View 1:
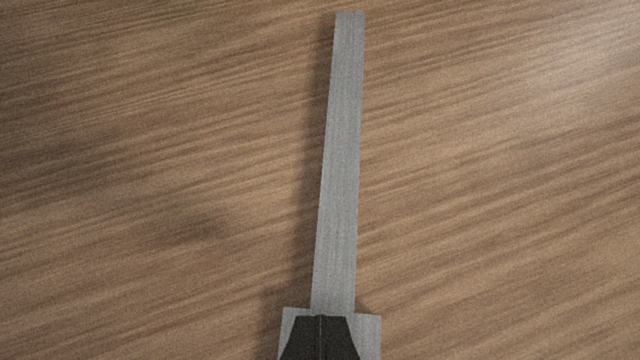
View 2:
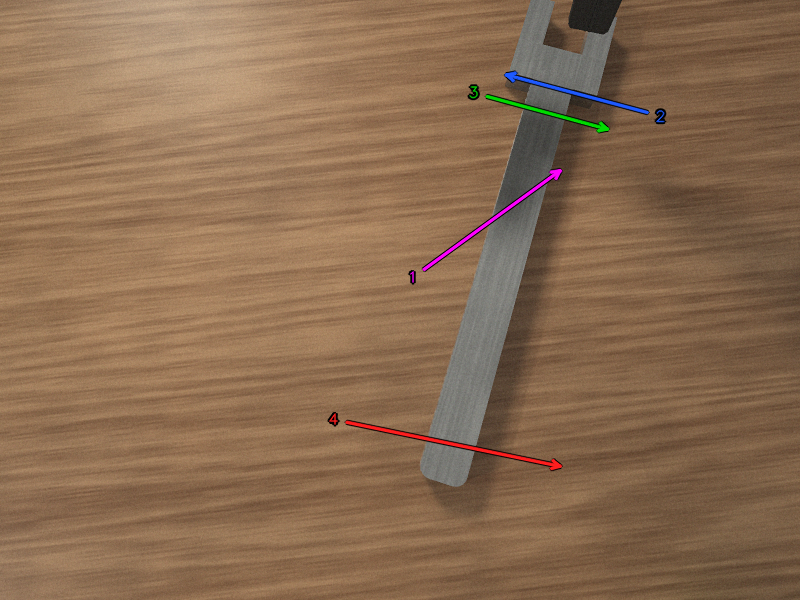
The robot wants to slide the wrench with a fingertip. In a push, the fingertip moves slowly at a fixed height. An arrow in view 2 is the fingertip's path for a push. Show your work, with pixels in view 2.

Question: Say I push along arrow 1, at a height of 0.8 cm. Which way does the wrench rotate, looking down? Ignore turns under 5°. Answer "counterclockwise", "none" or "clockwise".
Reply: Center of mass: (517, 203)
Path: (424, 269) to (560, 170)
Looking along the push, its line passes 0.1 cm left of the center of mass.
That leaves almost no lever to turn it.
Answer: none
